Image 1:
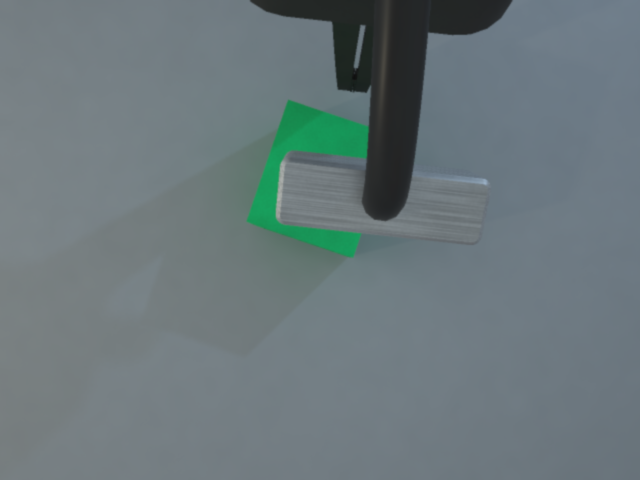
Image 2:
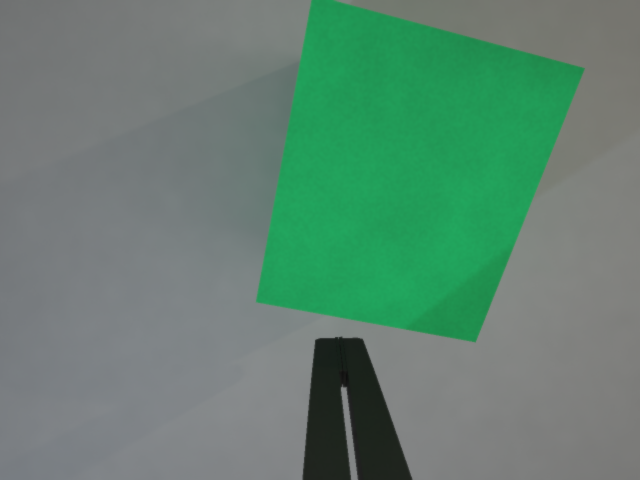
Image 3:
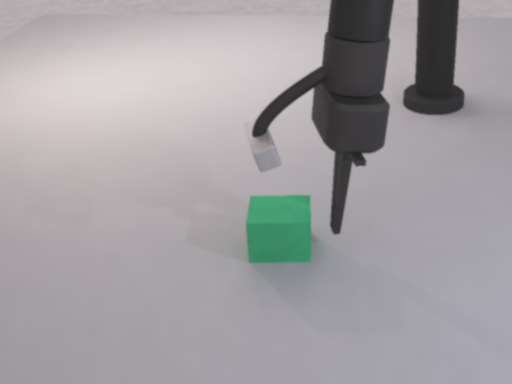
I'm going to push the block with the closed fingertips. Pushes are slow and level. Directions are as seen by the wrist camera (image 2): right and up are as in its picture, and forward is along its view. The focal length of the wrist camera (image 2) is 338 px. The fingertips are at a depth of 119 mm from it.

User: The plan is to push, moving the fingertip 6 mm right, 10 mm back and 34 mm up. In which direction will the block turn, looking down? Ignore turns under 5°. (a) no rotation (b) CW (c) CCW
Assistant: a

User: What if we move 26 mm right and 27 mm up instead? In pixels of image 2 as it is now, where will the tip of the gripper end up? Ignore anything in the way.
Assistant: [413, 266]

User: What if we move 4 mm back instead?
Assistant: [339, 347]

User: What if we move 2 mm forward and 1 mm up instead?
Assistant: [338, 339]

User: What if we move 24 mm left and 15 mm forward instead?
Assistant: [275, 332]
